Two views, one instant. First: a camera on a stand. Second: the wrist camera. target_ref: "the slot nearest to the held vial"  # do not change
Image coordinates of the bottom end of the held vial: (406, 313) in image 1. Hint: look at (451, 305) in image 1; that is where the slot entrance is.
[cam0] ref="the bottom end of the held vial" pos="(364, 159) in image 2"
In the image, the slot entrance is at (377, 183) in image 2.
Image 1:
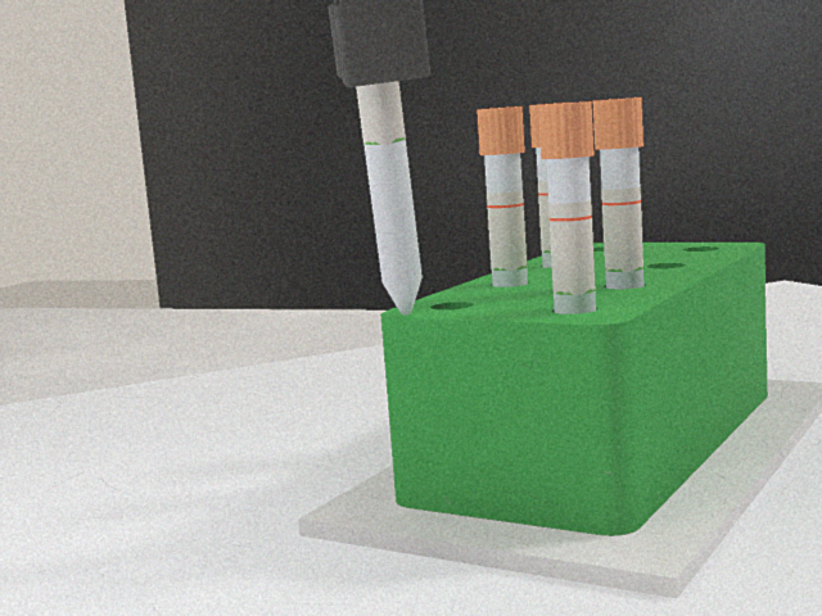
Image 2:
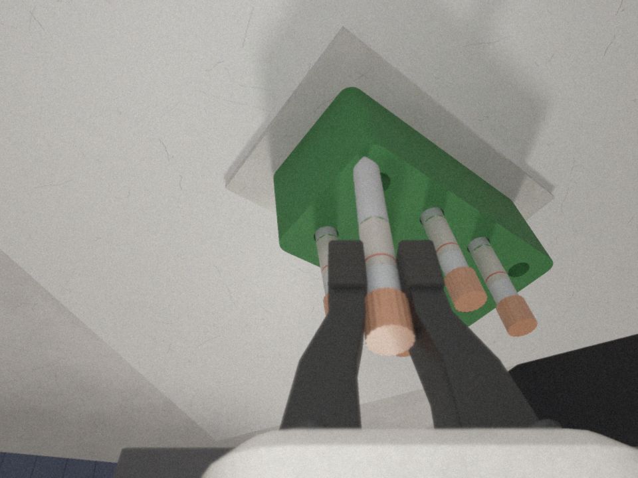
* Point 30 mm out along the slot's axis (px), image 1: (442, 176)
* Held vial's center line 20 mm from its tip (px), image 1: (395, 227)
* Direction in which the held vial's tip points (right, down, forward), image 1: [0.12, 0.95, 0.30]
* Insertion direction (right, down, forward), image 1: [0.08, 0.98, 0.17]
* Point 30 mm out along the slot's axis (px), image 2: (396, 238)
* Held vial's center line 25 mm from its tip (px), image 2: (370, 200)
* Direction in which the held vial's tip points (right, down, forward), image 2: [0.00, -0.65, 0.76]
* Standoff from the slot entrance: 0.3 mm
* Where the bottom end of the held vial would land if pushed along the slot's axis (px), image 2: (364, 159)
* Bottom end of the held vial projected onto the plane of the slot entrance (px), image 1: (406, 314)

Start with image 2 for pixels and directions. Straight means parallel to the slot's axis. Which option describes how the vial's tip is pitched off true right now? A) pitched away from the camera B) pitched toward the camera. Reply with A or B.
A

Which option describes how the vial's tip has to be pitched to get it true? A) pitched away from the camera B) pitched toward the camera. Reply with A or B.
B

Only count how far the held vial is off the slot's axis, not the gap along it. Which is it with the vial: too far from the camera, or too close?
Too close to the camera, 12.5 mm.

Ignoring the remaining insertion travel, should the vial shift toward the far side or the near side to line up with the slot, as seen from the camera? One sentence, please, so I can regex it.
It should shift toward the far side.

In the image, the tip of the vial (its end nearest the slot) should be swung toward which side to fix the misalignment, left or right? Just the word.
left

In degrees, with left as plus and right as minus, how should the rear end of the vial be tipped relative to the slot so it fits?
-6°
